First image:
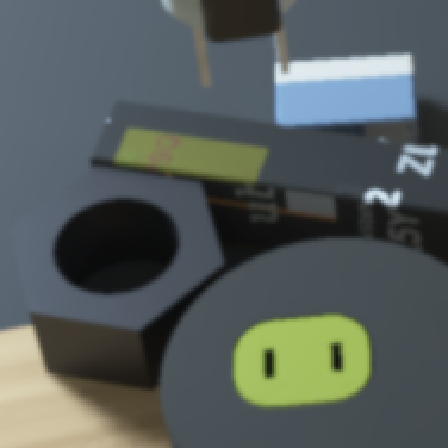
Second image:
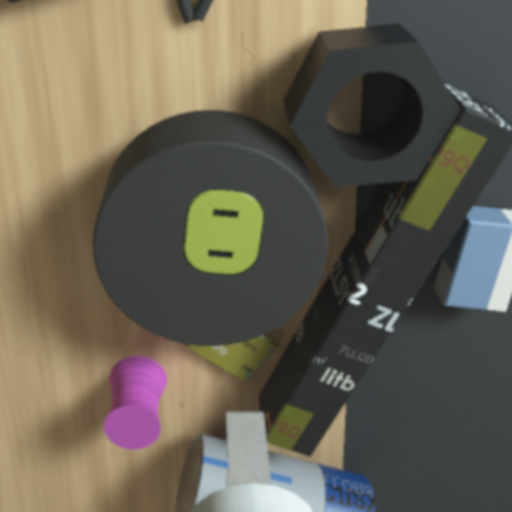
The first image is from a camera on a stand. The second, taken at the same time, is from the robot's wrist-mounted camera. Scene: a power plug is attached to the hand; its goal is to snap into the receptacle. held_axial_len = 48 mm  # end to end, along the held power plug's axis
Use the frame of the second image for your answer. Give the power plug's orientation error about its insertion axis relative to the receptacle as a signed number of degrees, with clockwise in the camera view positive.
-6°
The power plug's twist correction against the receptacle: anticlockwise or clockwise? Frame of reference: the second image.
The twist correction is clockwise.
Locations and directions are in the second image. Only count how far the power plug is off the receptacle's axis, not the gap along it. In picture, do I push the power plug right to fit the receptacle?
No
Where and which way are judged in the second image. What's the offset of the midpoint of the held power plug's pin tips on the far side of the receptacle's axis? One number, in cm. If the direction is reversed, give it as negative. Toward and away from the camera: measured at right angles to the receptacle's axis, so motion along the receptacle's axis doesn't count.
-0.26
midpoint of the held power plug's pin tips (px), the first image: [244, 68]
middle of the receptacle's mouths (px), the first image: [303, 360]
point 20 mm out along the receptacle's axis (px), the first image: [293, 295]
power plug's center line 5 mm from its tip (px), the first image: [241, 46]
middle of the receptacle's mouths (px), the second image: [223, 233]
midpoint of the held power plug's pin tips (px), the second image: [243, 442]
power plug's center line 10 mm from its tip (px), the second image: [247, 488]
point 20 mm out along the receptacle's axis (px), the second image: [225, 273]
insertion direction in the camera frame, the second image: [0.00, -0.40, 0.92]
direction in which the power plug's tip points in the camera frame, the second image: [0.00, -0.40, 0.92]
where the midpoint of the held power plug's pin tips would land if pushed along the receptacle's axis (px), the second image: [228, 225]
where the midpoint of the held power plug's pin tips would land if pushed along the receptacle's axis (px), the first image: [287, 356]
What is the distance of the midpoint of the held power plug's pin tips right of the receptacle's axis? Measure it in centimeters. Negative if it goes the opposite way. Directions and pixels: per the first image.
-0.28
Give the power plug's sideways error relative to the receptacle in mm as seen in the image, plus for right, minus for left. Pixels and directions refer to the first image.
-2.8 mm
